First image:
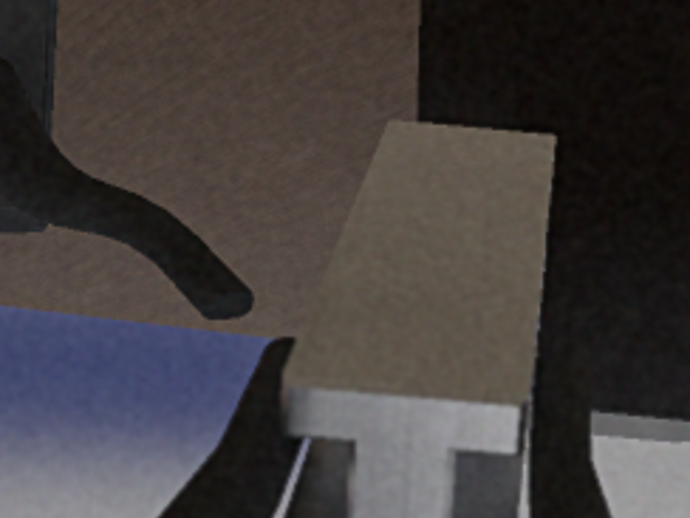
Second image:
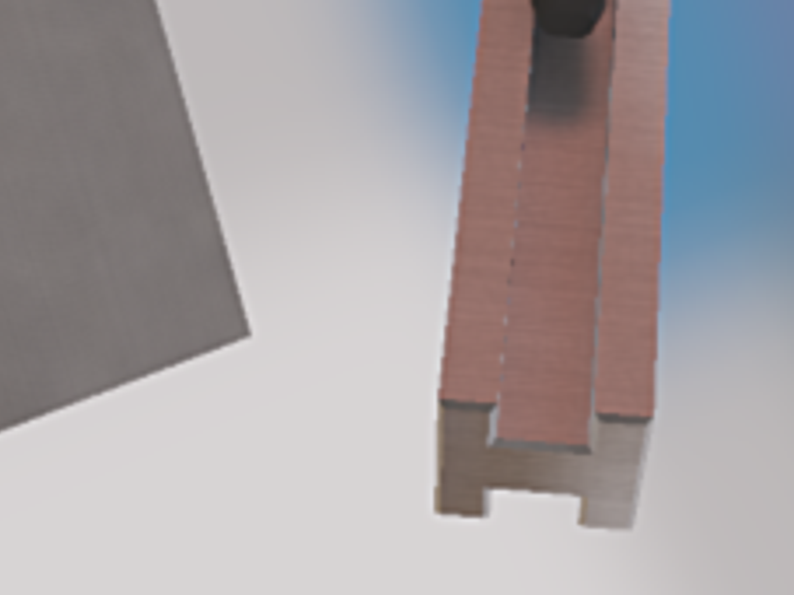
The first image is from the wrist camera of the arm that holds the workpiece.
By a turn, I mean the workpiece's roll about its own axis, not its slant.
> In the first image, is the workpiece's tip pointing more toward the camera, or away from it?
Away

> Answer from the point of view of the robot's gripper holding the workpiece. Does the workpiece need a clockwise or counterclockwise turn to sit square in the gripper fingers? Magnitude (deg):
5° counterclockwise
